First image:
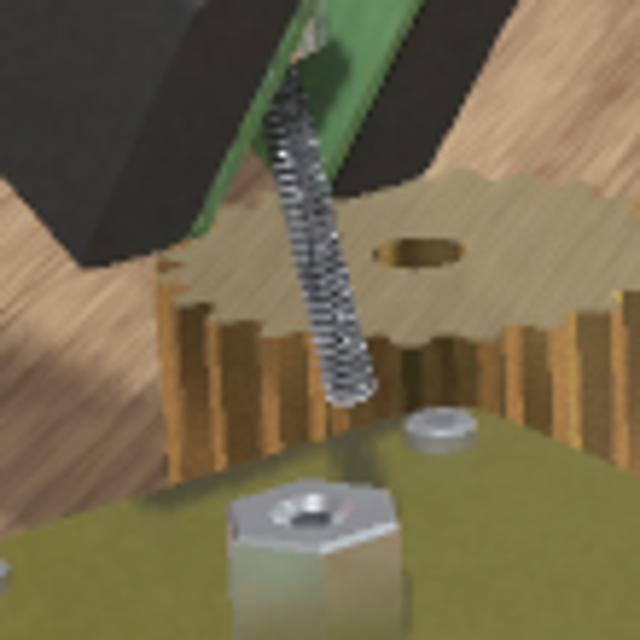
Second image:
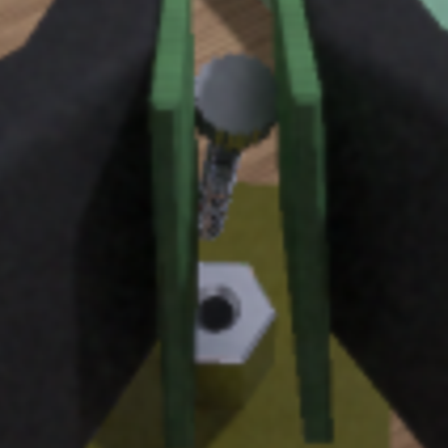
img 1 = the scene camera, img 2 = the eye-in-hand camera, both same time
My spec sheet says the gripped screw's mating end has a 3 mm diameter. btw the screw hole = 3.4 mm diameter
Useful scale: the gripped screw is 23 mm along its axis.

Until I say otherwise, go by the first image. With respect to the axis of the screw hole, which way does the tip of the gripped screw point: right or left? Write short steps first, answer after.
Tip at (351, 395)
10 mm back along its center line: (312, 230)
If it were straight, that would be at (342, 229)
The difference has a component of 30.3 px left
At about 17.87 px/mm, that's 30.3 / 17.87 = 1.7 mm
Its upper end leans asin(1.7 / 10) = 10° that way, so its tip points right
Answer: right

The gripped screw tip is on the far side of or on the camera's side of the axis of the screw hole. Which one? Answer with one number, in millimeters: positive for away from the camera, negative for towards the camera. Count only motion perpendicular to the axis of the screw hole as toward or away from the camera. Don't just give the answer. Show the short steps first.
The first image: tip at (351, 395), screw hole at (311, 511)
The second image: tip at (207, 224), screw hole at (215, 308)
Let g be the gap along the axis, d the offset away from the first image's camera, and s the offset to the right in the first image
s ≈ 2.7 mm
In the first image it looks 6.4 mm out along the axis: 0.93 g + 0.38 d = 6.4
In the second image it looks 6.9 mm out along the axis: 0.51 g - 0.68 d + 0.53 s = 6.9
Solving: g = 7.8 mm, d = -2.2 mm
Answer: -2.2

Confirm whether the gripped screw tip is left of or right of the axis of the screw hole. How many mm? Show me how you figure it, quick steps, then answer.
Tip at (351, 395), screw hole at (311, 511)
Gap along the axis ≈ 7.8 mm
Pushed straight in, it lands at (358, 523)
Its miss has a component of 46.5 px right
Scale that way ≈ 17.33 px/mm
Offset = 46.5 / 17.33 = 2.7 mm
Answer: right, 2.7 mm

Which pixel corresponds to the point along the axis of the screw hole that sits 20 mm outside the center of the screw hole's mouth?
(291, 182)

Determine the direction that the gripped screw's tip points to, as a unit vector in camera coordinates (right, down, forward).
[0.20, 0.91, 0.37]

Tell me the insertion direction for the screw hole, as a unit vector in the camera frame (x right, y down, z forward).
[0.03, 0.91, 0.41]

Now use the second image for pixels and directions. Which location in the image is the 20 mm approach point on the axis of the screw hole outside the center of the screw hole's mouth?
(215, 176)

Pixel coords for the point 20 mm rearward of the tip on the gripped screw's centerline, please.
(232, 113)

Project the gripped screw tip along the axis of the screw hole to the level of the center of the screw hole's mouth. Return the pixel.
(207, 274)
